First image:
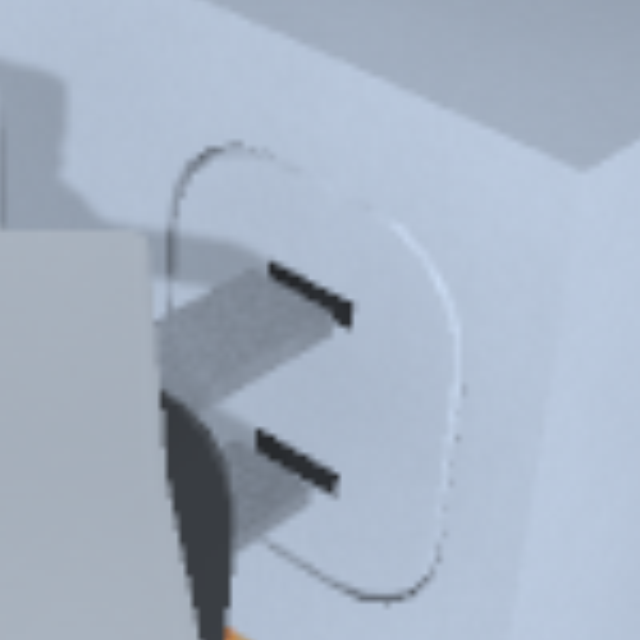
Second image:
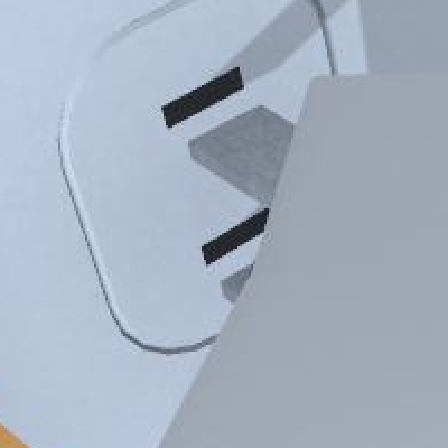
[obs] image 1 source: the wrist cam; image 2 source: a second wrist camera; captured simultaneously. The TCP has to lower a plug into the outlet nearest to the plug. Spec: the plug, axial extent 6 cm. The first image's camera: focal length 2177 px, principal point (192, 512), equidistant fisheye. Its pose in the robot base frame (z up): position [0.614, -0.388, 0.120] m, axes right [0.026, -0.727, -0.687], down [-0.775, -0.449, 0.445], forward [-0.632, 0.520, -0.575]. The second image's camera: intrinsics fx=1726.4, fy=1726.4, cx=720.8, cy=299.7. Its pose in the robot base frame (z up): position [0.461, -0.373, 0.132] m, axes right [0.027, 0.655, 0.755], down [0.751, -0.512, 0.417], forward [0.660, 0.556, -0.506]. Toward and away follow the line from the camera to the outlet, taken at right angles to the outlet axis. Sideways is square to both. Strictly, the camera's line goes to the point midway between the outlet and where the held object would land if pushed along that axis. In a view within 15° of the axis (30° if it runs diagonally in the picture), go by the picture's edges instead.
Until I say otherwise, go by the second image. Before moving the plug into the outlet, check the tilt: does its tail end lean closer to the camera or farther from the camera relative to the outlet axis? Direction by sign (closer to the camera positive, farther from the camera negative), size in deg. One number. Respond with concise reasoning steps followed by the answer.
Leading end at (238, 200)
10 mm back along its center line: (325, 256)
If it were straight, that would be at (324, 255)
The difference has a component of 1.2 px farther from the camera
At about 9.69 px/mm, that's 1.2 / 9.69 = 0.1 mm
Its tail end leans asin(0.1 / 10) = 1° that way, so its leading end points closer to the camera
Answer: -1

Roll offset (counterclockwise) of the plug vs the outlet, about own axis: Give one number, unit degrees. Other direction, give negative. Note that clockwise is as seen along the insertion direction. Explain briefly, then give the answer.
Across its leading end, its midline runs from (202, 220) to (272, 181)
Matched to the outlet, that would run from (203, 221) to (272, 180)
So it's rolled about 2° clockwise
Answer: -2

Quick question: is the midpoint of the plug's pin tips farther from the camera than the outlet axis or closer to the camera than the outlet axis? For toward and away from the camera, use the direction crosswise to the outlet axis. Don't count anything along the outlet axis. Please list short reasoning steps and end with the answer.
The second image: leading end at (238, 200), outlet at (222, 168)
The first image: leading end at (286, 386), outlet at (302, 381)
Let g be the gap along the axis, d the offset away from the second image's camera, and s the offset downward in the second image
s ≈ 1.4 mm
In the second image it looks 2.2 mm out along the axis: 0.69 g + 0.72 d - 0.01 s = 2.2
In the first image it looks 1.0 mm out along the axis: 0.77 g - 0.16 d - 0.61 s = 1.0
Solving: g = 2.5 mm, d = 0.6 mm
Answer: Farther
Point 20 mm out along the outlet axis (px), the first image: (67, 528)
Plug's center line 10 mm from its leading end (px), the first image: (170, 456)
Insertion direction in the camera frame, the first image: [0.69, -0.45, 0.57]
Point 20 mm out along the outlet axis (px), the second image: (400, 279)
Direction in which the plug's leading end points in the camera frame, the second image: [-0.76, -0.43, 0.50]
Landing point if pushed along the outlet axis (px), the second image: (217, 187)
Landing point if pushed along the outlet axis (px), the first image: (314, 369)

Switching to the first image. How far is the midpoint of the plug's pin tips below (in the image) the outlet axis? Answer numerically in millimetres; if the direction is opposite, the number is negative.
-0.3

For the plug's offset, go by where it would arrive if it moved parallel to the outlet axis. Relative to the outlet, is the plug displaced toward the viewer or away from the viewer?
Toward the viewer

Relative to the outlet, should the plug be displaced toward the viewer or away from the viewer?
Away from the viewer
